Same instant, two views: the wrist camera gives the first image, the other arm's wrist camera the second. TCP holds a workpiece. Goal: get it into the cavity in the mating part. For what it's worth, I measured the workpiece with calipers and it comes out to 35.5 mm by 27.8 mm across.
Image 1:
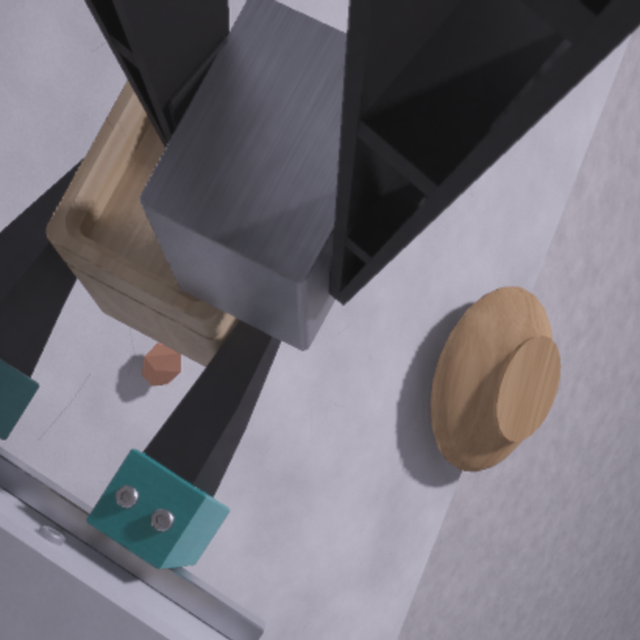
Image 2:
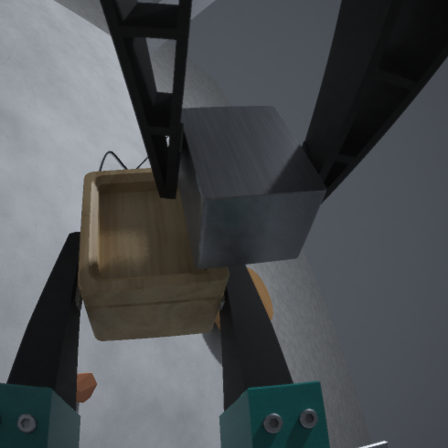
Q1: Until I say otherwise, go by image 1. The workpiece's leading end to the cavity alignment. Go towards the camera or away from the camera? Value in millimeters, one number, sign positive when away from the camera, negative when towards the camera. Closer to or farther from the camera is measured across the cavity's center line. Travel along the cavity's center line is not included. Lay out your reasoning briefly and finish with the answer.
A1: Image 1: leading end at (286, 236), cavity at (181, 177)
Image 2: leading end at (233, 213), cavity at (147, 218)
Let g be the gap along the axis, d the offset away from image 1's camera, and s the offset to the right in image 1
s ≈ 17.5 mm
In image 1 it looks -13.3 mm out along the axis: 0.6 g + 0.8 d - 0.09 s = -13.3
In image 2 it looks 24.0 mm across the axis (right is positive): -0.67 d + 0.74 s = 24.0
Solving: g = 2.4 mm, d = -16.5 mm
So: 16.5
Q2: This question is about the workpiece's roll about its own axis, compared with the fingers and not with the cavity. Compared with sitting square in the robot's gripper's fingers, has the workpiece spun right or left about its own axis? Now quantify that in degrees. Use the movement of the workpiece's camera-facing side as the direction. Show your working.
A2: Across its leading end, its midline runs from (221, 204) to (352, 269)
Square in the fingers, that would run from (230, 191) to (343, 282)
So it's rolled about 12° right
So: 12° right
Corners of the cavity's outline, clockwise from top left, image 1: (162, 61), (292, 127), (201, 294), (72, 225)
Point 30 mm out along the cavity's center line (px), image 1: (137, 24)
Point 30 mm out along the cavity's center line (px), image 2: (146, 125)
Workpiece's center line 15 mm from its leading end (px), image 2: (241, 171)
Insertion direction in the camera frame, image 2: [0.00, 0.65, 0.76]
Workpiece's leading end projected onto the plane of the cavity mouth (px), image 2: (232, 218)
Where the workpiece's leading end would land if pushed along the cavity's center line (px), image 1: (286, 243)
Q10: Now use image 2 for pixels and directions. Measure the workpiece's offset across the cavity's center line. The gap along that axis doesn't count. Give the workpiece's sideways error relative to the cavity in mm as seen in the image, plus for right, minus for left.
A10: +23.6 mm
